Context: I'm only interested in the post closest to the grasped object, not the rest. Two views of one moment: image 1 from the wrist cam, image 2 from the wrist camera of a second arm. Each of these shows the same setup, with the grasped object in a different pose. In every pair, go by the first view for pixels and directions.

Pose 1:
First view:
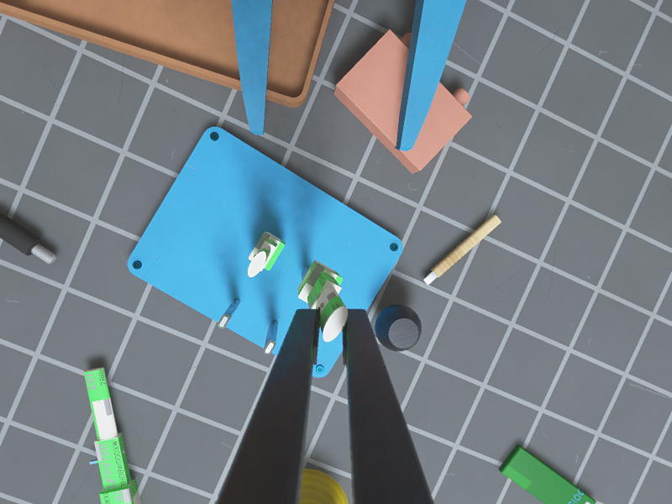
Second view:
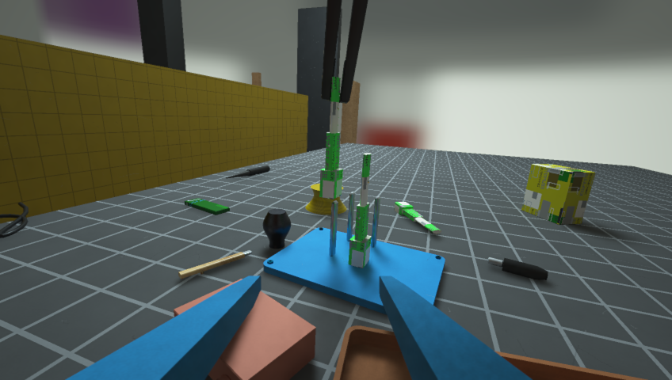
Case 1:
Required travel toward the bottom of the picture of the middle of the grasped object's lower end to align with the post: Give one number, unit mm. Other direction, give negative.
1.2

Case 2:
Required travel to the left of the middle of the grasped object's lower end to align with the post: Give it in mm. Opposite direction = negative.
3.6

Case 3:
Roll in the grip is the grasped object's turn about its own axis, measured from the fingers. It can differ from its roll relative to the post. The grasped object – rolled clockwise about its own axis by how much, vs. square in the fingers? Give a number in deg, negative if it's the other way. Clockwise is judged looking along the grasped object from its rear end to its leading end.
30.2

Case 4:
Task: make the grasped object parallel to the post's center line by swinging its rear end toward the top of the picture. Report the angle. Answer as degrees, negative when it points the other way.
0.0
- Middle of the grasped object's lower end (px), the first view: [317, 281]
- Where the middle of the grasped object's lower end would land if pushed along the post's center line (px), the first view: [317, 279]
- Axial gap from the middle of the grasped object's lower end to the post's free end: 4.7 mm

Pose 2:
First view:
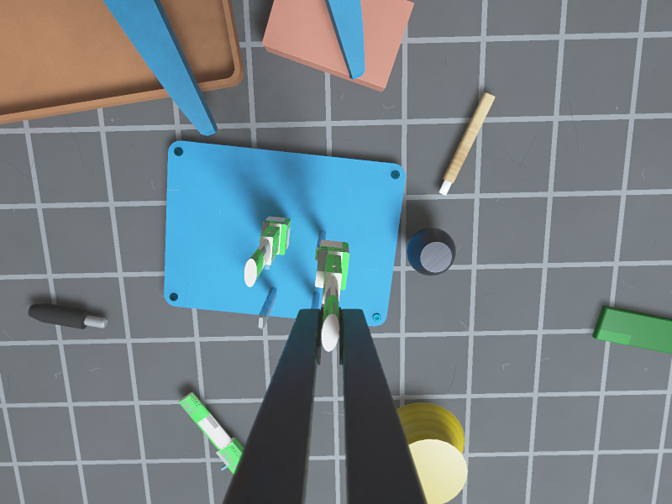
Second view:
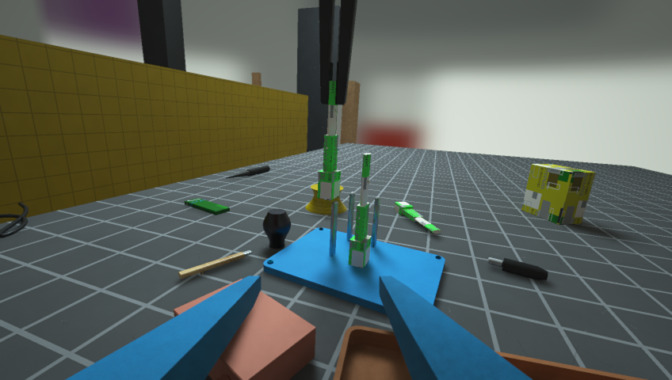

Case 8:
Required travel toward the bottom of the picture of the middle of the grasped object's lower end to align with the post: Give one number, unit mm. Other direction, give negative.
-0.7

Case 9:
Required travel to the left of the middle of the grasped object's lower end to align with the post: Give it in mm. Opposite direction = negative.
5.7

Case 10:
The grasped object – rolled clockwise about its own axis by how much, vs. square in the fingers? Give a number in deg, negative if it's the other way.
6.5

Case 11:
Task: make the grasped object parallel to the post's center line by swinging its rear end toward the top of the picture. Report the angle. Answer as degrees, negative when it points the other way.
0.0
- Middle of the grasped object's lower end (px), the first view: [332, 257]
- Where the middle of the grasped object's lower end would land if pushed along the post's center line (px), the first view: [332, 256]
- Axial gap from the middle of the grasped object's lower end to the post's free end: 2.6 mm

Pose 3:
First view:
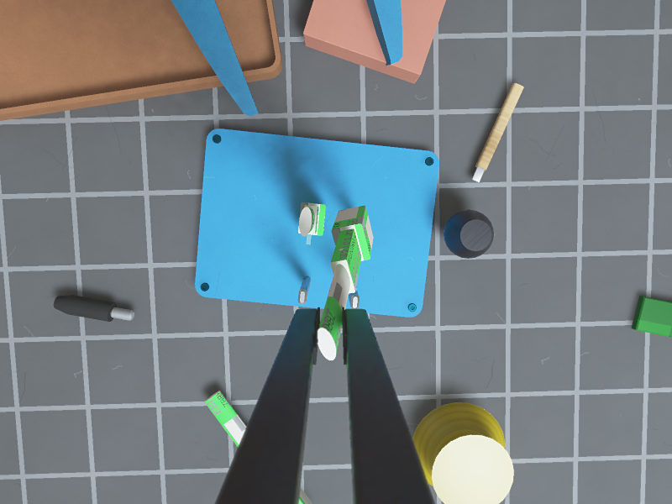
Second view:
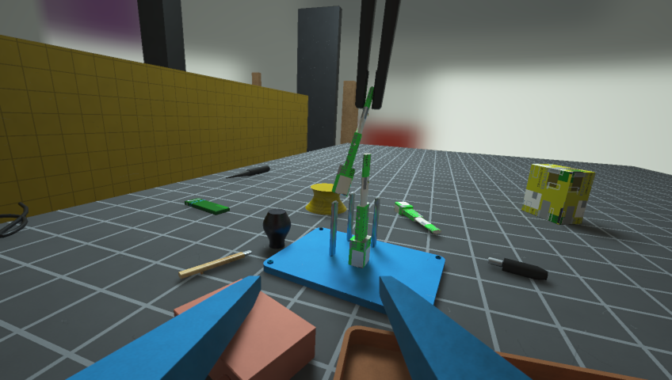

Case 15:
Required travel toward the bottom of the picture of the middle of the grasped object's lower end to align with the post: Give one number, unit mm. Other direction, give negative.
0.6

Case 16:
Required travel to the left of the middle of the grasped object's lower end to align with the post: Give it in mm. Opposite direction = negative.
-3.6

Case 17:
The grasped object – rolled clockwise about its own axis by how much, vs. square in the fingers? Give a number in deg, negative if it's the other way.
-14.9

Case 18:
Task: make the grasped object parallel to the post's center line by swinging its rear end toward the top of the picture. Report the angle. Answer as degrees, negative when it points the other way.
20.2
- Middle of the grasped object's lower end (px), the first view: [355, 224]
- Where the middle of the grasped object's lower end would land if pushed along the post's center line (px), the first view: [355, 224]
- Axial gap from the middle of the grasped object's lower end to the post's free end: 6.6 mm

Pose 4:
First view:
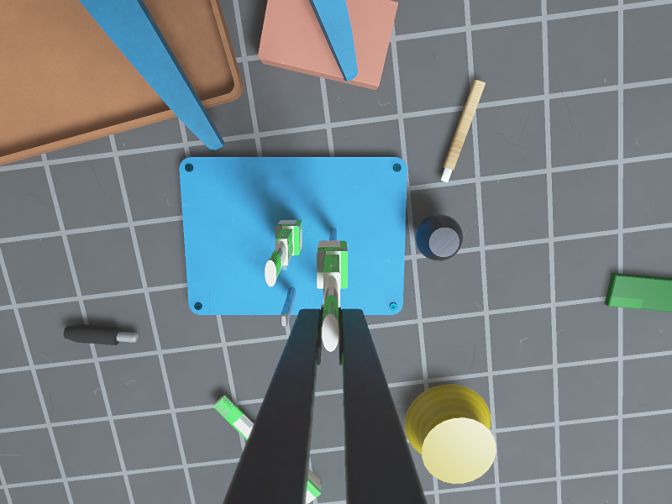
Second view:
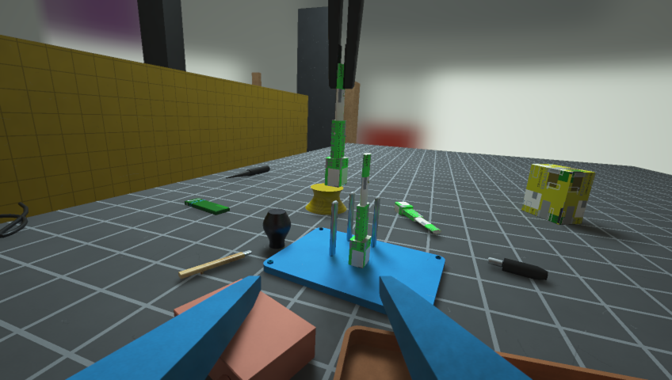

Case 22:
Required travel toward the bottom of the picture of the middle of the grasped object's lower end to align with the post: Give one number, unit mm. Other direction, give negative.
0.0

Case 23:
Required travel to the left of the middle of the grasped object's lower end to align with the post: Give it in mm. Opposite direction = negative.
0.0

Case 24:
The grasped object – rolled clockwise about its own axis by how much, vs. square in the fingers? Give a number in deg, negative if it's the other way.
0.0

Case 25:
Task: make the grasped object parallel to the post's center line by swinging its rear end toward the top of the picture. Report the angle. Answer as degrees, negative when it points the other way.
0.0
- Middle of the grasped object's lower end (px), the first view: [332, 257]
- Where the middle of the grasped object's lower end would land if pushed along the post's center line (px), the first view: [332, 251]
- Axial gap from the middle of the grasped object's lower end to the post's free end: 13.3 mm

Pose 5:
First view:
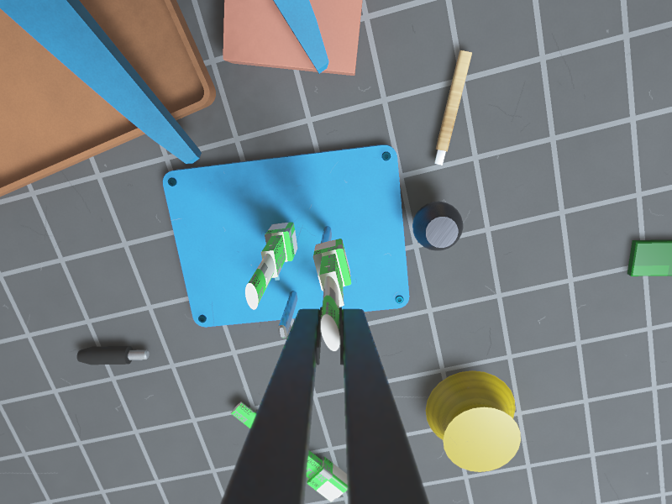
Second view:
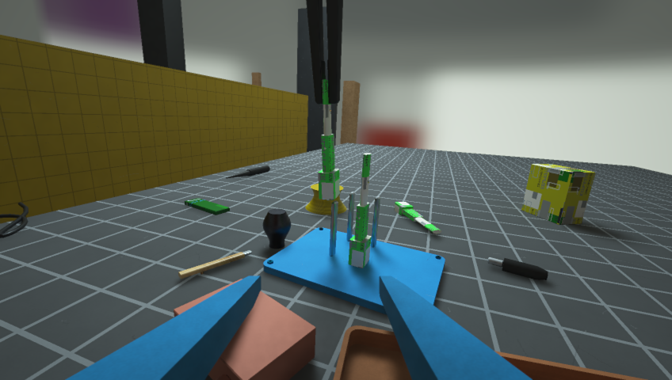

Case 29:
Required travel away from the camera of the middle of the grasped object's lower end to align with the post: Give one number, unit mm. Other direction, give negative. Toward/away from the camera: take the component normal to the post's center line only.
1.6

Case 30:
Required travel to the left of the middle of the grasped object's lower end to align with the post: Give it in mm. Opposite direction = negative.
4.3

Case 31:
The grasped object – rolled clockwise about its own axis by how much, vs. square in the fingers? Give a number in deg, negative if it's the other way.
-14.0

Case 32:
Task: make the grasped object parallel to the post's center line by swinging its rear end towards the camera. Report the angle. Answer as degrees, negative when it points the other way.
-4.5
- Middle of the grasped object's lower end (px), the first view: [332, 257]
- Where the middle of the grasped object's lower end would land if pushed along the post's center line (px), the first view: [332, 255]
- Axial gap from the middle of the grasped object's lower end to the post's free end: 3.1 mm
